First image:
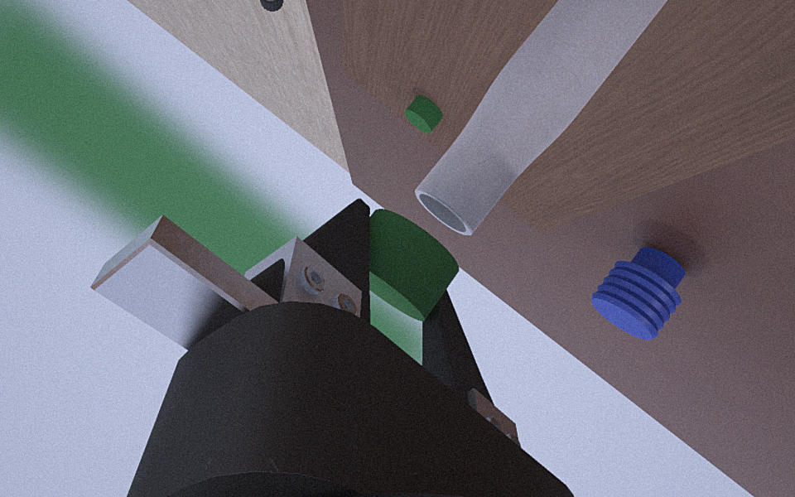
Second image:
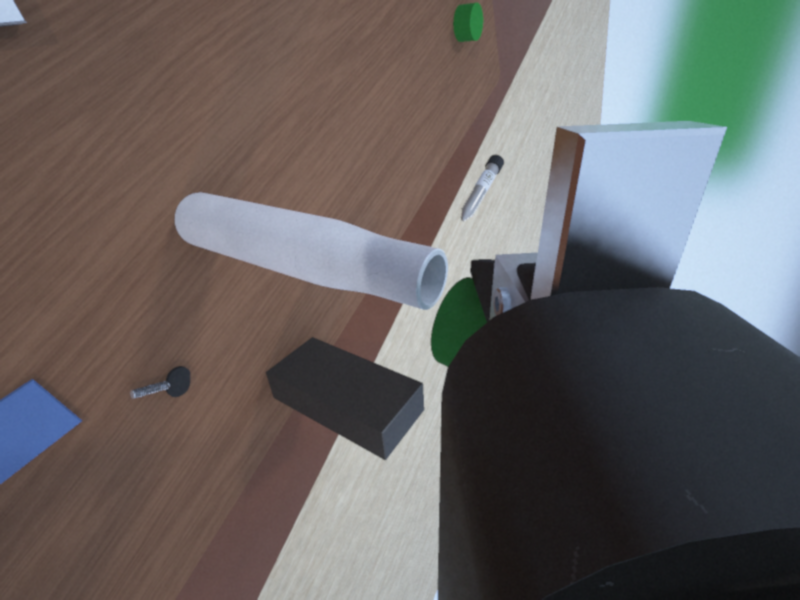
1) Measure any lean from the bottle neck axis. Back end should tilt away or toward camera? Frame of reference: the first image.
away
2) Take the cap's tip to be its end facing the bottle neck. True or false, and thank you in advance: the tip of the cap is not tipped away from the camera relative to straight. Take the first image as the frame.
False
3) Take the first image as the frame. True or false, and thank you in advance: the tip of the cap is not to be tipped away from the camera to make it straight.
True
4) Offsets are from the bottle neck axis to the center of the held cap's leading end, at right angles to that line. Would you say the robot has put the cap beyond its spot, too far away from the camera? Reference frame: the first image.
No
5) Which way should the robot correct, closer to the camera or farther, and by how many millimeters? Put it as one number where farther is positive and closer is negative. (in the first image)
+10.4 mm
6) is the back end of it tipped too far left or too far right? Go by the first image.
right
